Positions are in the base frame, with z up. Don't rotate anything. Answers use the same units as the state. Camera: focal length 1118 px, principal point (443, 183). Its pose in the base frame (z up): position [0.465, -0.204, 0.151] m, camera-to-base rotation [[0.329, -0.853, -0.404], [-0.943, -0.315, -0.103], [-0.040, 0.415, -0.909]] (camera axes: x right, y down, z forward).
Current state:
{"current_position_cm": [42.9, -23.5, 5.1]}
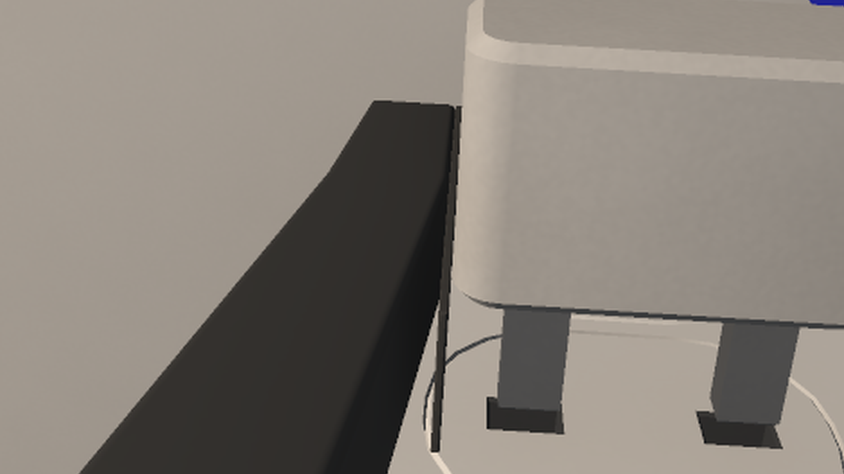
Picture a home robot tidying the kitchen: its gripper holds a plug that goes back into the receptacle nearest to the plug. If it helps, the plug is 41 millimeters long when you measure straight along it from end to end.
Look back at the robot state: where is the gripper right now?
[42.9, -23.5, 5.1]
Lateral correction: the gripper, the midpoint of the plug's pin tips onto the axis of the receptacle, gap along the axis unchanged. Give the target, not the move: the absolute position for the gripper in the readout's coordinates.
[42.9, -23.5, 5.1]
